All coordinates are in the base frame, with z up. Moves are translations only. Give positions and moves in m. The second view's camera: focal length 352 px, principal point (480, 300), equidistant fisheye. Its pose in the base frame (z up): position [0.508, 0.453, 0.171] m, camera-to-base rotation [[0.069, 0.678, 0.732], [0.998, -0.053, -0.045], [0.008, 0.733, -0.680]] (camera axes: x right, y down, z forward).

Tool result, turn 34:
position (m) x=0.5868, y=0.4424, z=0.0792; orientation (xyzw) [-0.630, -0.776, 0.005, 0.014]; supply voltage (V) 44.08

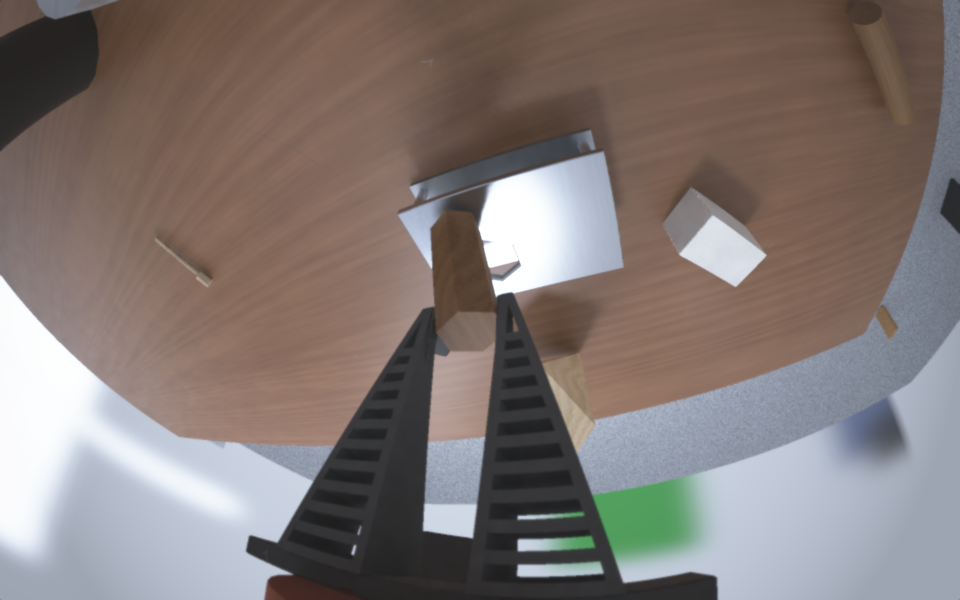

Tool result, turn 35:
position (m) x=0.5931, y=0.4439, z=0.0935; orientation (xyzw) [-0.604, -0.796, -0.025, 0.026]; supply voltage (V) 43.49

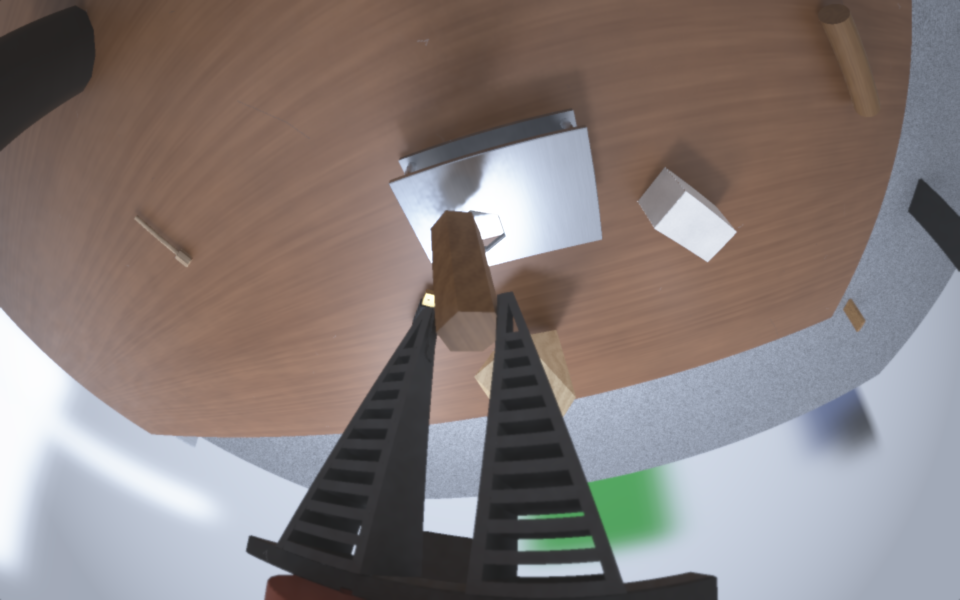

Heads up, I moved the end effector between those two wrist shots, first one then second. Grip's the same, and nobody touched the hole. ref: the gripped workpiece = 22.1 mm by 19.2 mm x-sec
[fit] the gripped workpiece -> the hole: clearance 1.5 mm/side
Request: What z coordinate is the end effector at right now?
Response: 0.0935

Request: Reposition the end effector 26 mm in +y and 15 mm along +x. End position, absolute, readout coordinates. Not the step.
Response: x=0.6081, y=0.4699, z=0.0935

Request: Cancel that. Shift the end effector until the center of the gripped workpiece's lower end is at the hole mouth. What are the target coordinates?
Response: x=0.6077, y=0.4532, z=0.0761

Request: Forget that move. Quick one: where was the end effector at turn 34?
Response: x=0.5868, y=0.4424, z=0.0792
